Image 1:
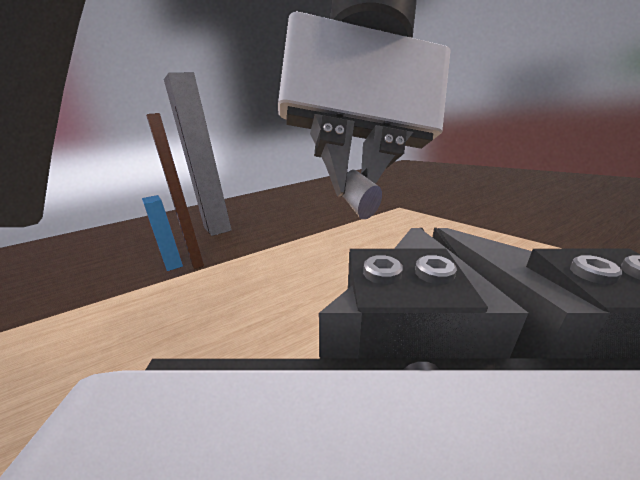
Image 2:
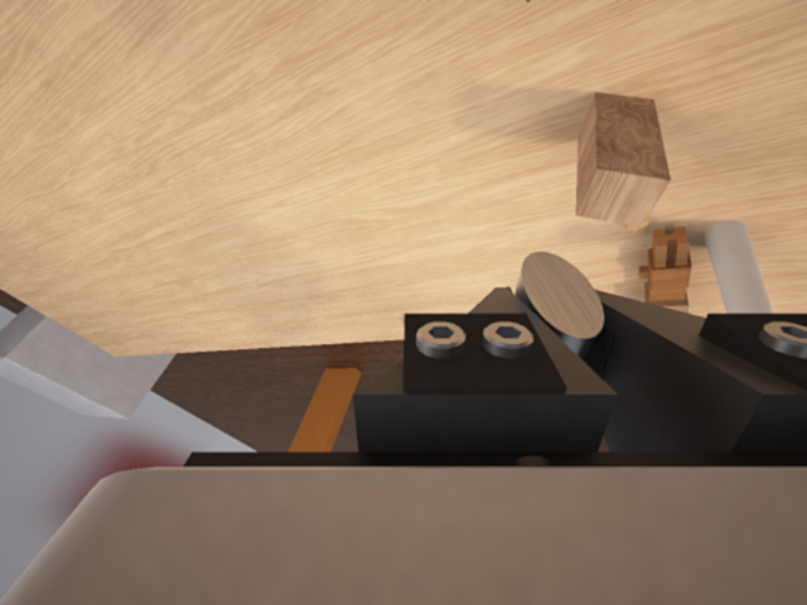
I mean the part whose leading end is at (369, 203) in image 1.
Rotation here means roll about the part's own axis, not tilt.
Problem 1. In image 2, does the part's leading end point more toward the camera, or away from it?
away
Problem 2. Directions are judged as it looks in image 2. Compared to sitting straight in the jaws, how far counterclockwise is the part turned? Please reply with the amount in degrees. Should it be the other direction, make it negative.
14
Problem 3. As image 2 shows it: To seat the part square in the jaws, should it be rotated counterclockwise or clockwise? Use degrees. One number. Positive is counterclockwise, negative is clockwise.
-14
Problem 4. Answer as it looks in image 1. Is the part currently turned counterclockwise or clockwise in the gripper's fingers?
clockwise
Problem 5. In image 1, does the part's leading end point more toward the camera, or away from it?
toward
